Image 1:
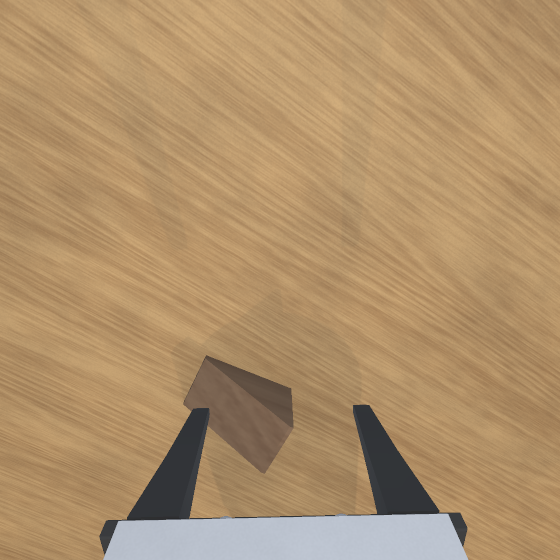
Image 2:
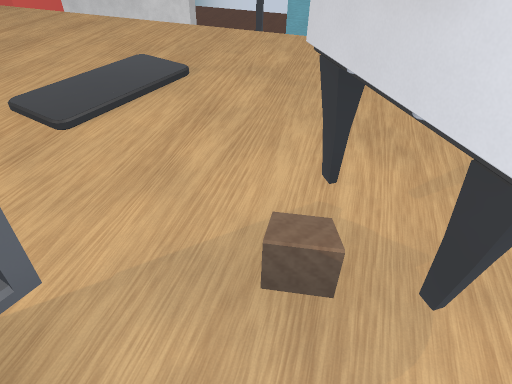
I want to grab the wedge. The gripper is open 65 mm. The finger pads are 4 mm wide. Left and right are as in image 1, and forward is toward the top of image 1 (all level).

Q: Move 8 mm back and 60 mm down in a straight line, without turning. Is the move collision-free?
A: No.
